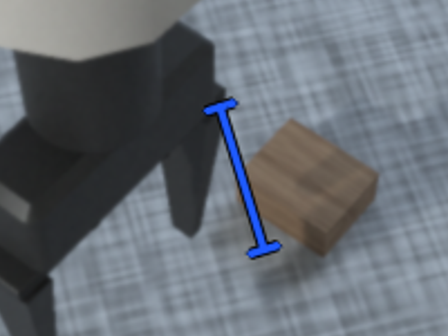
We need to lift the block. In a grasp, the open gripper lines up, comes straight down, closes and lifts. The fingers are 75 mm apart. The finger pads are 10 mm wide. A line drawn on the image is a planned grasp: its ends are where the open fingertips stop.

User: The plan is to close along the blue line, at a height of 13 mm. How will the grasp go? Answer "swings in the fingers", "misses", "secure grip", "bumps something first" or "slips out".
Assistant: slips out
